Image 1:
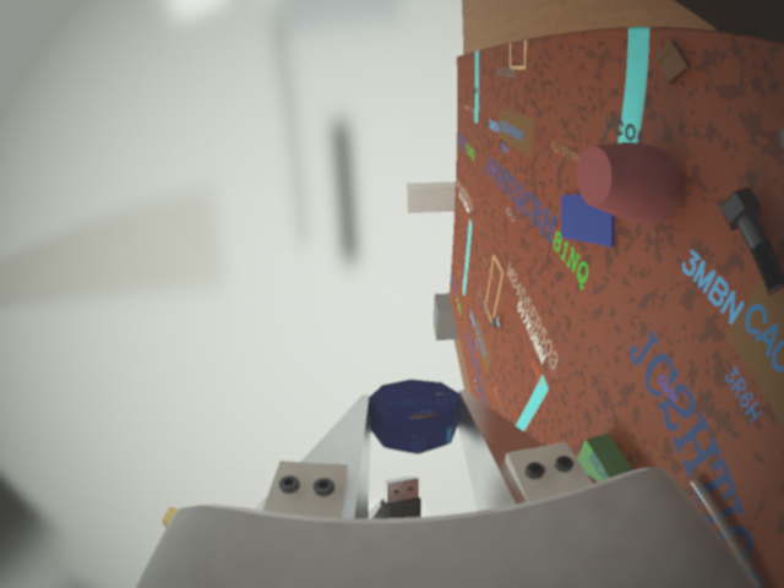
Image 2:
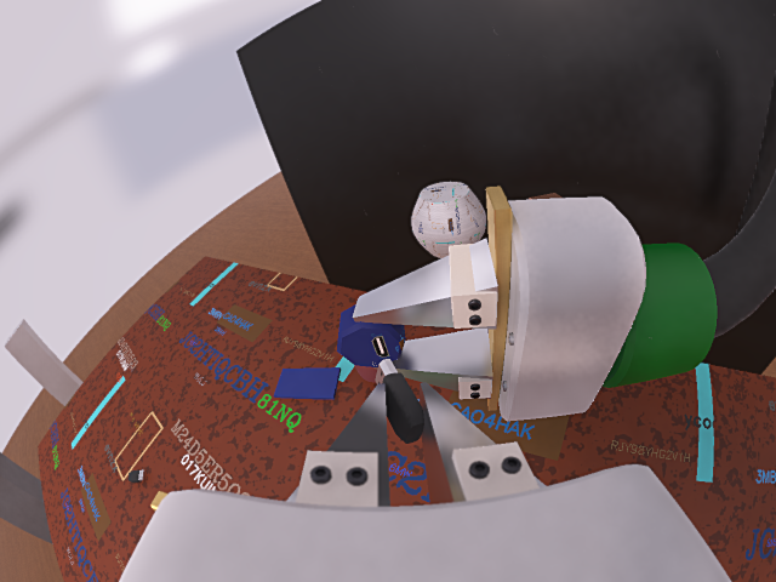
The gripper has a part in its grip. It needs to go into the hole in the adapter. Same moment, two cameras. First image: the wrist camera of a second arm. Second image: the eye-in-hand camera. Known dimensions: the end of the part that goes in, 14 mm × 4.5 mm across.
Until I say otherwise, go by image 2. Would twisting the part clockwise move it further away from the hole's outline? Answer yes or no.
Yes

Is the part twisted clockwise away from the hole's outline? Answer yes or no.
Yes

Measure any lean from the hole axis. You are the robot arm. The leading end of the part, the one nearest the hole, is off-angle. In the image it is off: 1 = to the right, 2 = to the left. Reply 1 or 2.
2

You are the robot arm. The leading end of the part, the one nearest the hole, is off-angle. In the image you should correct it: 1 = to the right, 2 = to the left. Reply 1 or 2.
1

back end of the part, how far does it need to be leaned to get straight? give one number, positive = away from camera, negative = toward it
+6°

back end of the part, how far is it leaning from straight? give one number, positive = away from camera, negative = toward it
-6°

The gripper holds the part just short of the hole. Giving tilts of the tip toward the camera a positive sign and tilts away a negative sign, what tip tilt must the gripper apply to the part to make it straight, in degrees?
+6°

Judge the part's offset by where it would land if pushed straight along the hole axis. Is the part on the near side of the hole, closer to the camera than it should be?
Yes
